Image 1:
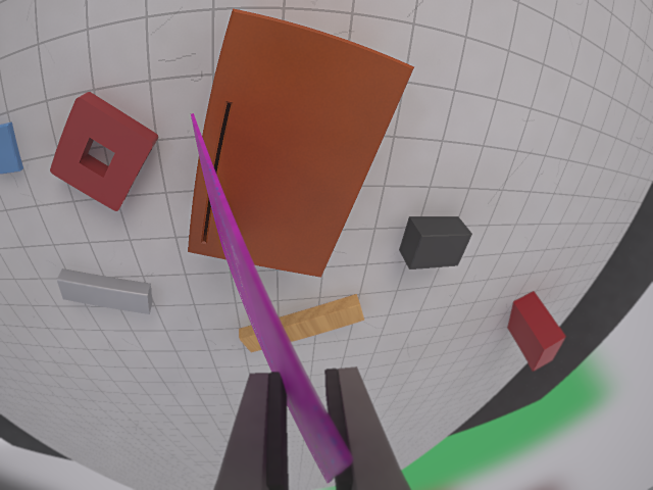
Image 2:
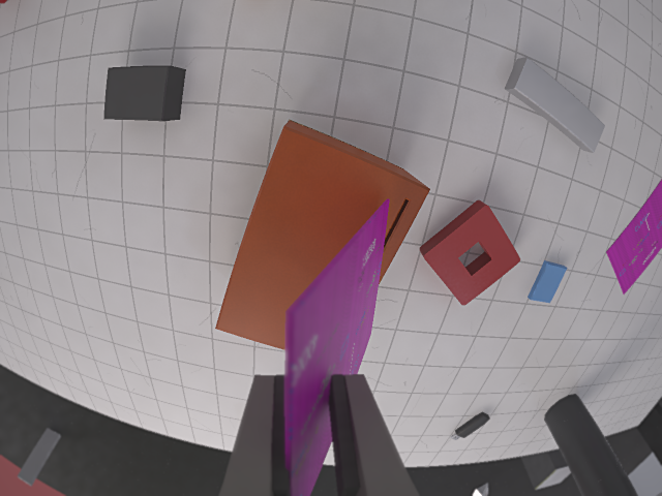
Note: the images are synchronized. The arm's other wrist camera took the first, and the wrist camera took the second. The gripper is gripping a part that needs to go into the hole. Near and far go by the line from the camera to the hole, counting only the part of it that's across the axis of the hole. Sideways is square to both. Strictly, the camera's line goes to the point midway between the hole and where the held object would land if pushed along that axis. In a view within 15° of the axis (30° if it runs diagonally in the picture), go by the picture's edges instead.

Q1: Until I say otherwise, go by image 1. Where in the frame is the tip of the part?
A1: [208, 191]
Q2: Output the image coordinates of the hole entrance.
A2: [213, 180]
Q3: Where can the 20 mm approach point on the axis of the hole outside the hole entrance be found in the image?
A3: [200, 212]
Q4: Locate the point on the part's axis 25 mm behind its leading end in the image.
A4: [226, 242]
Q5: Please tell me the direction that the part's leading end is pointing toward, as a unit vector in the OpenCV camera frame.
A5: [-0.45, -0.65, 0.61]
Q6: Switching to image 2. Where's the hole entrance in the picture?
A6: [375, 262]
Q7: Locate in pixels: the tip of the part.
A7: [379, 271]
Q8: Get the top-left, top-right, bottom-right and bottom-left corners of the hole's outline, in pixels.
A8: [405, 202], [408, 203], [348, 314], [345, 313]
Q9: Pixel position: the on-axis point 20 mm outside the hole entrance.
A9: [386, 290]
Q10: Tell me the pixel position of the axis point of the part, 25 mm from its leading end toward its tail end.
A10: [367, 300]
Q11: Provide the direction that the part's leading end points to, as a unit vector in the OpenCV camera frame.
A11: [0.28, -0.27, 0.92]
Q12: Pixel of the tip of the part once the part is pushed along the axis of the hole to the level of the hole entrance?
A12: [375, 262]
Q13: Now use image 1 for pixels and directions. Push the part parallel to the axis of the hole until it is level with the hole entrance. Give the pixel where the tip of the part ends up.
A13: [213, 181]
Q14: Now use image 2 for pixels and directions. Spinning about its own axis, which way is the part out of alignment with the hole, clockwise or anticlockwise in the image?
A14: It's out anticlockwise.
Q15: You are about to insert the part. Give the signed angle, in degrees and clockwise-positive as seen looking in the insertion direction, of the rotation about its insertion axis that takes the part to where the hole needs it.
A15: +20°
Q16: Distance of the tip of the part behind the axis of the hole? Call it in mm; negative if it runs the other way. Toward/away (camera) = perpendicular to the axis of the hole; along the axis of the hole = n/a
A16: -0.1
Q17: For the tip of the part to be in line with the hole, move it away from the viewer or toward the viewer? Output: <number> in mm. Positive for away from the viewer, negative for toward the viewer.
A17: 0.1
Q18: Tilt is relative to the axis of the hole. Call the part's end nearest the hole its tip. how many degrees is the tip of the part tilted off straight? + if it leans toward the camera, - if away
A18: -16°
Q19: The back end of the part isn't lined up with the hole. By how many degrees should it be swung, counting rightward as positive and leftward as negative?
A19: +15°
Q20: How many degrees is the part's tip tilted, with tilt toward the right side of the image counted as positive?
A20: 15°
